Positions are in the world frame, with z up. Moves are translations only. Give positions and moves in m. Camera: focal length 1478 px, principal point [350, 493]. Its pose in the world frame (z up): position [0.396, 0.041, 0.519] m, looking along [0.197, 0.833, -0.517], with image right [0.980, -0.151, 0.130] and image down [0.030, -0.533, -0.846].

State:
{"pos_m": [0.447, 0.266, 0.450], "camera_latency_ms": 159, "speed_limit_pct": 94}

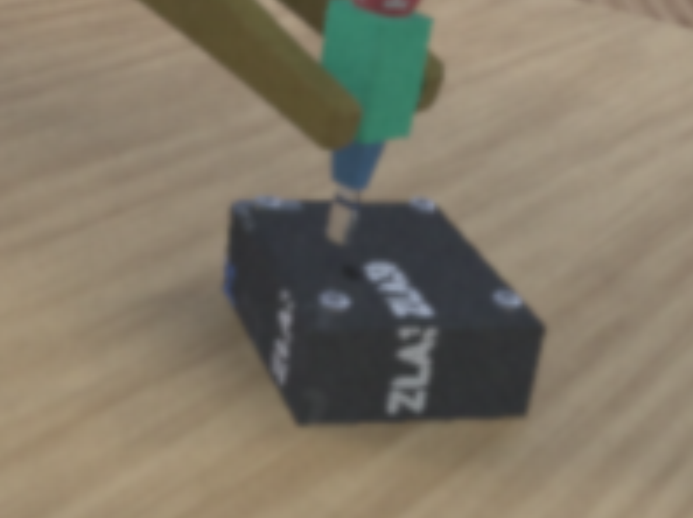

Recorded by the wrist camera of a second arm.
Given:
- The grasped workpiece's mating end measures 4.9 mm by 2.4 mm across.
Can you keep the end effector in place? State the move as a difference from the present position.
[0.000, 0.000, 0.000]
